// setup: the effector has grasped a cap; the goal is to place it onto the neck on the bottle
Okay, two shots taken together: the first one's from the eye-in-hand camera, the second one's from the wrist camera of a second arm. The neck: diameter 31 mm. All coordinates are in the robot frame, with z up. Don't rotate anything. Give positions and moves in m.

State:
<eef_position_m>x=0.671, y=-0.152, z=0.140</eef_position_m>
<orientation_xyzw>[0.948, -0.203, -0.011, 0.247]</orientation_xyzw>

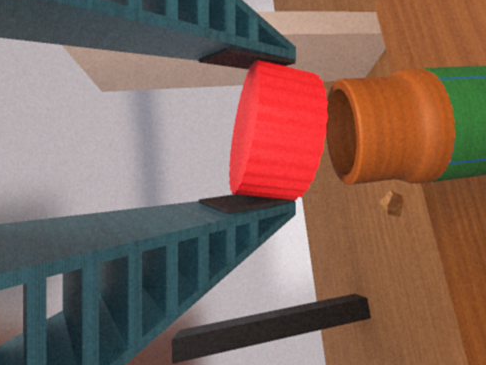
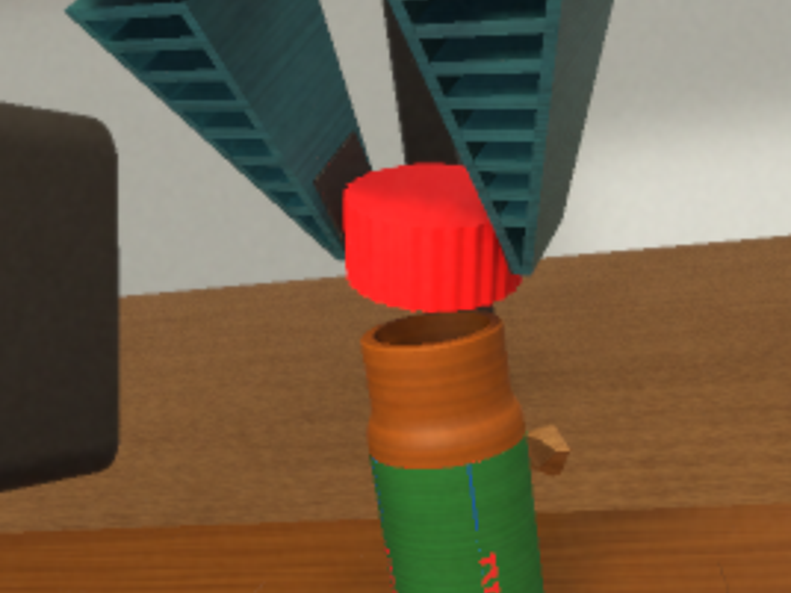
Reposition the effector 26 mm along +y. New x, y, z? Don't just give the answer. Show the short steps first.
Now at x=0.671, y=-0.152, z=0.140
Move by x=0.000, y=0.026, z=0.000
x: 0.671 + 0.000 = 0.671
y: -0.152 + 0.026 = -0.126
z: 0.140 + 0.000 = 0.140
Final answer: x=0.671, y=-0.126, z=0.140
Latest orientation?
[0.948, -0.203, -0.011, 0.247]
